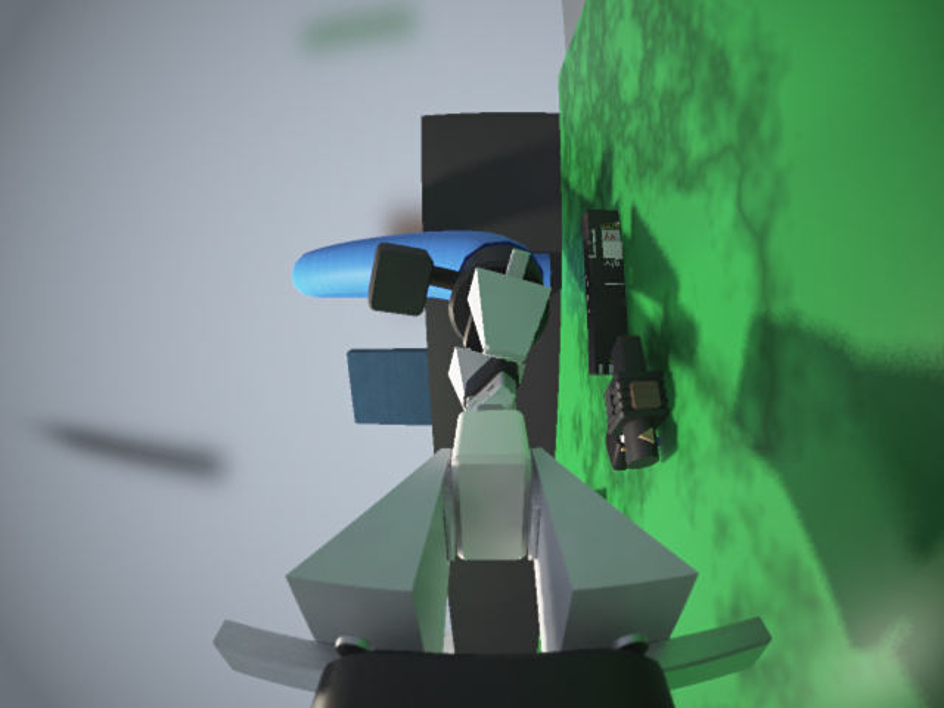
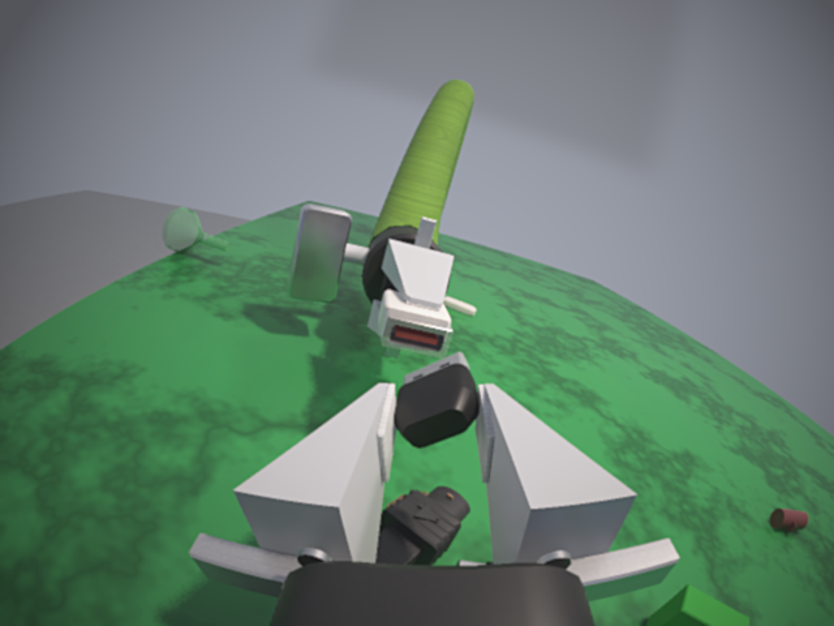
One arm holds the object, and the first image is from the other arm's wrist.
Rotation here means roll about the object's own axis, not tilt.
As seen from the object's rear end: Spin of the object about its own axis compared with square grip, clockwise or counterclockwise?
counterclockwise

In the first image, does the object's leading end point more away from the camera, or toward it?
toward

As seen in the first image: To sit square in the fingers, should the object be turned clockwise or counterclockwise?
counterclockwise

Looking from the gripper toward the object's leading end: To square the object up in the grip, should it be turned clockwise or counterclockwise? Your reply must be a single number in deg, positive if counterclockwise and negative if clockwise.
-26.6
